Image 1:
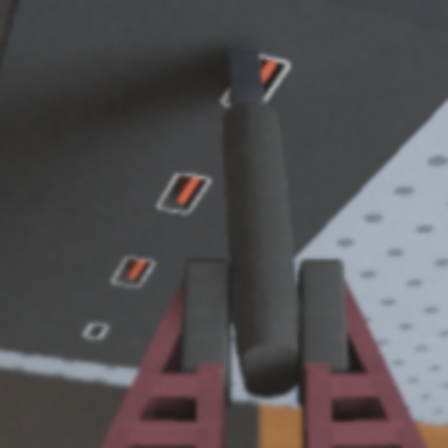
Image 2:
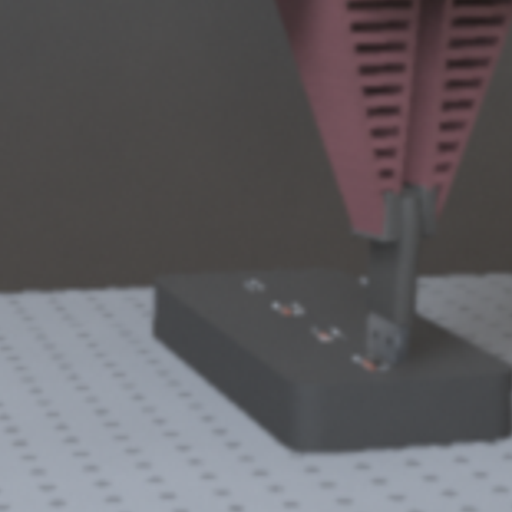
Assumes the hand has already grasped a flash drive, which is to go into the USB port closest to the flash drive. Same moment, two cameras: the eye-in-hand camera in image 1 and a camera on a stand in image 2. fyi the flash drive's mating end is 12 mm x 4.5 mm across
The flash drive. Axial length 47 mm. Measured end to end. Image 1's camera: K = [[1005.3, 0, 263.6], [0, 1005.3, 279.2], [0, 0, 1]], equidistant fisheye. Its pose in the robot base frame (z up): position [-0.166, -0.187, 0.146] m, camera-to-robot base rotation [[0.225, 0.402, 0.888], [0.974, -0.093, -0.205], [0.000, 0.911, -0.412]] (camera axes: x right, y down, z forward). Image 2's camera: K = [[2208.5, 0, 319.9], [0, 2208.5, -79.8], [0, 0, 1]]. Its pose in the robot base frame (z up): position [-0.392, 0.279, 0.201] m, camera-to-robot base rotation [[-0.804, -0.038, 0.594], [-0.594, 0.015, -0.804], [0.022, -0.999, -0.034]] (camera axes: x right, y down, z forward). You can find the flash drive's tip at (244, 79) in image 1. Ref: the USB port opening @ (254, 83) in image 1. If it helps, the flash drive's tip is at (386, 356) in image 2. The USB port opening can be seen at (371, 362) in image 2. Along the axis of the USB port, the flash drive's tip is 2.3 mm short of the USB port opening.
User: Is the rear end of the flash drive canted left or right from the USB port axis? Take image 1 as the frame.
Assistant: right
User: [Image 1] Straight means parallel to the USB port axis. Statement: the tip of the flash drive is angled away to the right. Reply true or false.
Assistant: false
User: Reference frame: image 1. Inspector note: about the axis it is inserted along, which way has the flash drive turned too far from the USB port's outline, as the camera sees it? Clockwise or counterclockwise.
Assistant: counterclockwise
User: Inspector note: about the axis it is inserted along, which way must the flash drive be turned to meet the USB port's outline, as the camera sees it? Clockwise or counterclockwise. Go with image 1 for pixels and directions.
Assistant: clockwise
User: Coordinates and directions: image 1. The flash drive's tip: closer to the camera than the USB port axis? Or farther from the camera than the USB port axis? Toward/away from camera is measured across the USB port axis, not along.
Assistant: closer
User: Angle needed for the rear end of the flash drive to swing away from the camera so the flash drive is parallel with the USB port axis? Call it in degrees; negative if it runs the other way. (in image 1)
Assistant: 9
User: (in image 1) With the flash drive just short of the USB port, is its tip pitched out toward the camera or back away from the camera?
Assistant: Back away from the camera
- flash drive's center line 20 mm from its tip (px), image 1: (253, 187)
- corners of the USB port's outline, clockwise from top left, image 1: (253, 55), (287, 63), (256, 109), (223, 102)
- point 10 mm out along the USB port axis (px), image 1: (254, 140)
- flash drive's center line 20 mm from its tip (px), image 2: (392, 287)
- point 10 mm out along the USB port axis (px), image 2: (372, 326)
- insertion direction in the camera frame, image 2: [-0.02, 1.00, 0.03]
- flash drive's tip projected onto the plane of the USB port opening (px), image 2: (386, 364)
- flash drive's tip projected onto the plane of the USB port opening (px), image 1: (244, 66)
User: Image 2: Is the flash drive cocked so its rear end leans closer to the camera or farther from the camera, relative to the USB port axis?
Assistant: closer
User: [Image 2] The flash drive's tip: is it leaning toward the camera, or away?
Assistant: away
